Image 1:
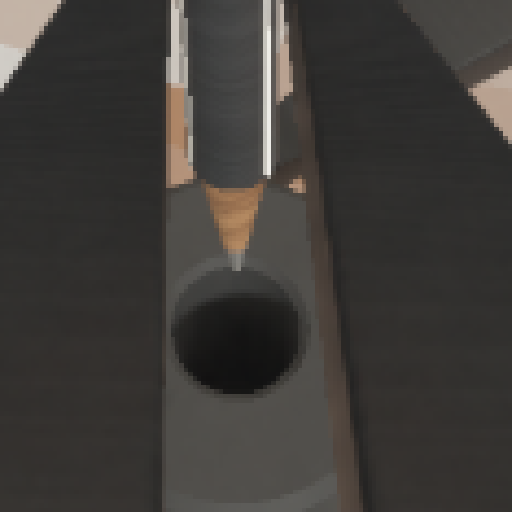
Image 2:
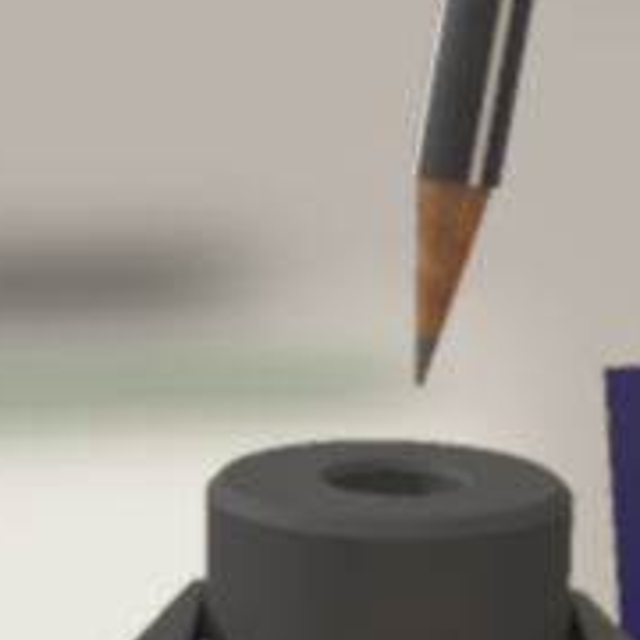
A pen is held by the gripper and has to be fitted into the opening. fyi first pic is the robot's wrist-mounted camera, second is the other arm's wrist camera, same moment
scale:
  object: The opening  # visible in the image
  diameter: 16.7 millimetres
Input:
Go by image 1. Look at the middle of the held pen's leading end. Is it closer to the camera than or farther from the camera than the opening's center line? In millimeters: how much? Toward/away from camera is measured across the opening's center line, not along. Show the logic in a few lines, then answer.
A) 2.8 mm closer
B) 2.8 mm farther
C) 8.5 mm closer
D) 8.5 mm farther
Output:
Image 1: leading end at x=236, y=268, opening at x=235, y=325
Image 2: leading end at x=418, y=385, opening at x=395, y=476
Let g be the gap along the axis, d the offset away from image 1's camera, and s the offset to the right in image 1
s ≈ -0.2 mm
In image 1 it looks 6.8 mm out along the axis: 0.36 g + 0.93 d = 6.8
In image 2 it looks 10.9 mm out along the axis: 0.97 g - 0.12 d - 0.2 s = 10.9
Solving: g = 11.5 mm, d = 2.8 mm
Answer: B
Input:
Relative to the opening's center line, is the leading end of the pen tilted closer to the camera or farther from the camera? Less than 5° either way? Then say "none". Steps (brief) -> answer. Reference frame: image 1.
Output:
Leading end at x=236, y=268
50 mm back along its center line: x=227, y=15
If it were straight, that would be at x=242, y=76
The difference has a component of 62.6 px farther from the camera
At about 8.38 px/mm, that's 62.6 / 8.38 = 7.5 mm
Its tail end leans asin(7.5 / 50) = 9° that way, so its leading end points closer to the camera
Answer: closer
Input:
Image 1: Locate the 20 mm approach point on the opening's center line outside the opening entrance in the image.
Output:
x=237, y=263
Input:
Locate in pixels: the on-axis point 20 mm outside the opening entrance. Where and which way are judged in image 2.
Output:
x=399, y=312
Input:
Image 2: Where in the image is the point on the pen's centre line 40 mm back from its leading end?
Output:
x=478, y=48
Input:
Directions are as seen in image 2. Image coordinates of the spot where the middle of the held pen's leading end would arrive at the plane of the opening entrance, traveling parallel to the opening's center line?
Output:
x=416, y=479
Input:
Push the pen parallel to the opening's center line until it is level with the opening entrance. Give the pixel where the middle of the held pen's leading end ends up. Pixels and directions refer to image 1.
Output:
x=234, y=304
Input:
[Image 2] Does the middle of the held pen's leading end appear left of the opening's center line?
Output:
no
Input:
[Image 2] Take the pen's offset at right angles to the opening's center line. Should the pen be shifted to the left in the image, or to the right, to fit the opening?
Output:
It should be shifted to the left.
